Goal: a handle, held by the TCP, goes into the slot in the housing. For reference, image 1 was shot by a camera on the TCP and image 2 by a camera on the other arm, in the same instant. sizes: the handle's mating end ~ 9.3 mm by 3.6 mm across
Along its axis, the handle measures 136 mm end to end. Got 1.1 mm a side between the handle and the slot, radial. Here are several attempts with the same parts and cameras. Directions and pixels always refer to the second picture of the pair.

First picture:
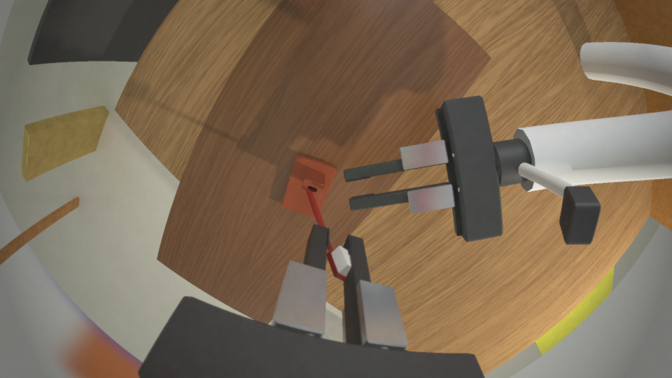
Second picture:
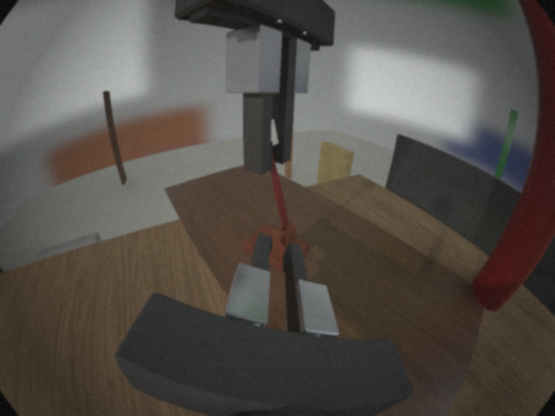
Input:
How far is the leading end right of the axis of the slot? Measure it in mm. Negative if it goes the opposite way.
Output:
0.7
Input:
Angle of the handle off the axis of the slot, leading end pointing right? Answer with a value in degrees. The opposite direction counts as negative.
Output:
10
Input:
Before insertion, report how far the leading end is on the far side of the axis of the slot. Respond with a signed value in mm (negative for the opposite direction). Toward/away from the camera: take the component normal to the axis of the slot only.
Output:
4.0
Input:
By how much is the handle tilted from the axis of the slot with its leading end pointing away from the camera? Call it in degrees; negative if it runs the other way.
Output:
14
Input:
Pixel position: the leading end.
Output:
(285, 225)
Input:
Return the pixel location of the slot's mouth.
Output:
(285, 228)
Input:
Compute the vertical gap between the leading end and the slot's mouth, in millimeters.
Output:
0.9 mm

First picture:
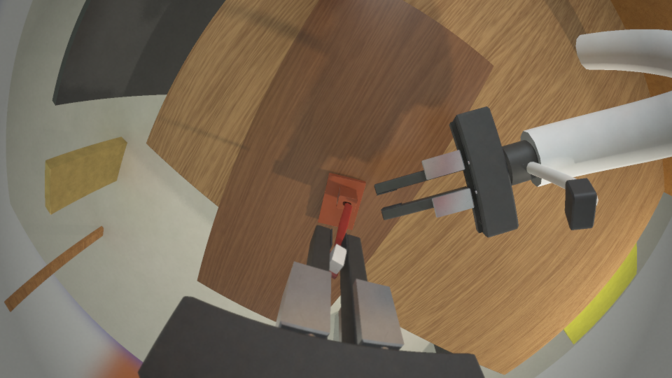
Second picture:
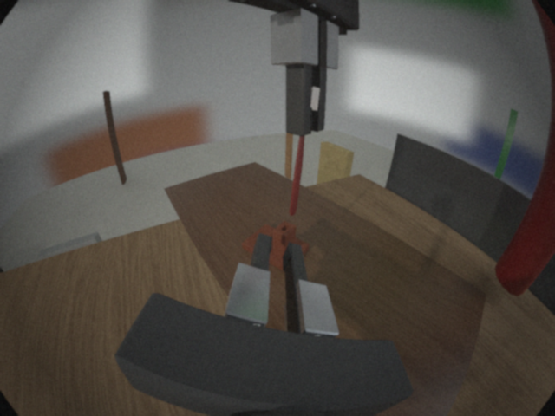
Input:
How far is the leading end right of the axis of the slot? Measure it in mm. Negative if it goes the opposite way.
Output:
7.5
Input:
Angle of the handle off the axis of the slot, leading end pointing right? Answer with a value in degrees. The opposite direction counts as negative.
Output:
-3
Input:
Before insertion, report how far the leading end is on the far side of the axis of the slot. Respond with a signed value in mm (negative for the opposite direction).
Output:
-5.1
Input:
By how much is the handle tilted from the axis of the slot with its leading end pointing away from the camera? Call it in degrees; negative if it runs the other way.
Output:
-5
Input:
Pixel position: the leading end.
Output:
(292, 215)
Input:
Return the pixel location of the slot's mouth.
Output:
(285, 228)
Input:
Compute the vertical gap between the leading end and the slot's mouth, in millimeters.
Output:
22.9 mm

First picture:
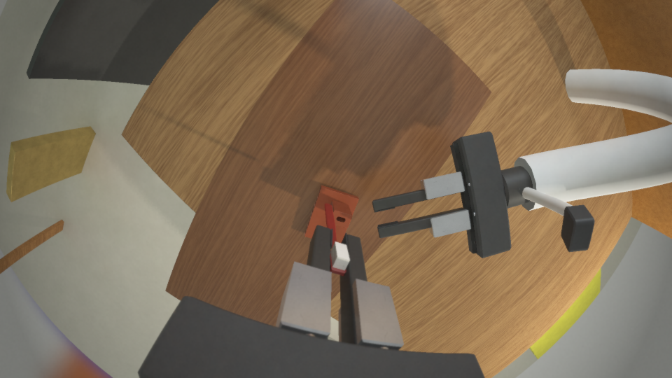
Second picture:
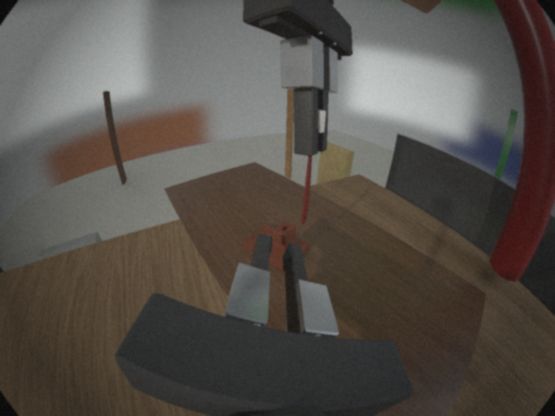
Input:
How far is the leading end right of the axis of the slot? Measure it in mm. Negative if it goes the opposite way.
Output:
22.1
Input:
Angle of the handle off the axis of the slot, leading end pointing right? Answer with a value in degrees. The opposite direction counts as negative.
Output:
0
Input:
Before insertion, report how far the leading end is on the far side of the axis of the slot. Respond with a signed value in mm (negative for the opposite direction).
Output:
12.0
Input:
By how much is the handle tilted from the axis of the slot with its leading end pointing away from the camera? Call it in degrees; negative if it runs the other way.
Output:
0
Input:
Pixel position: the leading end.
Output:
(303, 223)
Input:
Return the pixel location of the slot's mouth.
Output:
(285, 228)
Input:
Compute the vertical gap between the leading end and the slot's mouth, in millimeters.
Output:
0.5 mm

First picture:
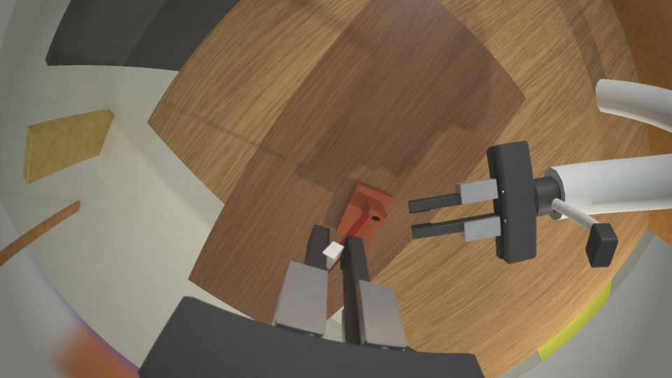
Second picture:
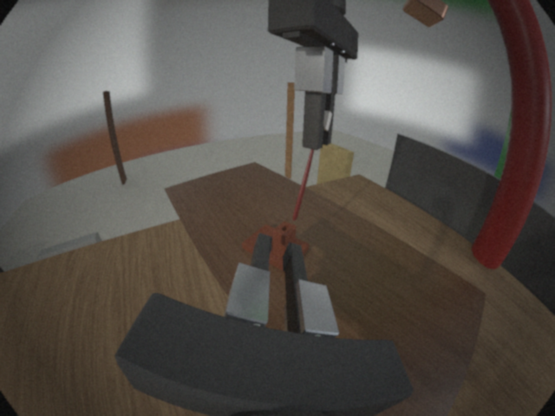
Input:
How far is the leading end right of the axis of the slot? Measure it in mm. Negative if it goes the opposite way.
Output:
10.4
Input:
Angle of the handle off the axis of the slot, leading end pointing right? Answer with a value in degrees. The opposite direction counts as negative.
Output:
-11
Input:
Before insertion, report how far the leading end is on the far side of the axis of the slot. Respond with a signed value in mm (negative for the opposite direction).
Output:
9.4
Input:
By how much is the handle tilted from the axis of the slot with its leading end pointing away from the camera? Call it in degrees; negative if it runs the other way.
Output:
-19
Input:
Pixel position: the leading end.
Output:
(294, 220)
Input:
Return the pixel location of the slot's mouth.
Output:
(285, 228)
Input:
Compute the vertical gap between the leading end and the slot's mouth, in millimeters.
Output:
5.6 mm
